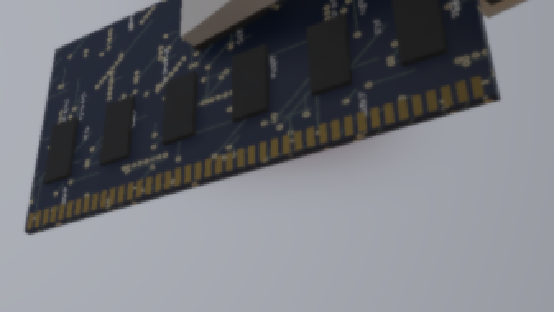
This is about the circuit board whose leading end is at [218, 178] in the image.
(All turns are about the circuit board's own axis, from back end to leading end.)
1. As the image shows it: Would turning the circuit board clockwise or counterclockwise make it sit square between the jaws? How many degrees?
counterclockwise, 9°

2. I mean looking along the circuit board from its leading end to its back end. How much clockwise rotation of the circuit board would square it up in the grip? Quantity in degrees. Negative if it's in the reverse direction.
-9
